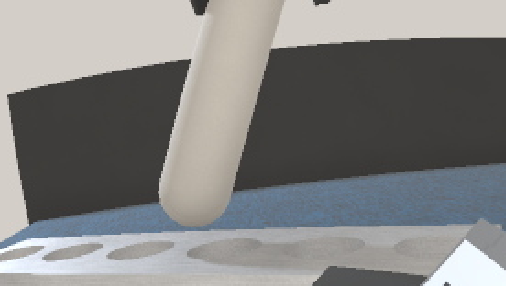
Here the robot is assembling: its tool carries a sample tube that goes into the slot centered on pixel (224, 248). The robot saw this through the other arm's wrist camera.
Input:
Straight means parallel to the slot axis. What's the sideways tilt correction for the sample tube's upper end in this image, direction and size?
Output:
Left, 22°
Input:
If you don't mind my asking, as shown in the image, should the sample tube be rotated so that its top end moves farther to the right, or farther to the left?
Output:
Its top end should move 22° farther to the left.
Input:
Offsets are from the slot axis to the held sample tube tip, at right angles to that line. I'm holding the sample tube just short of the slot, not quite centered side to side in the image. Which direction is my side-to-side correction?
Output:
Rightward.
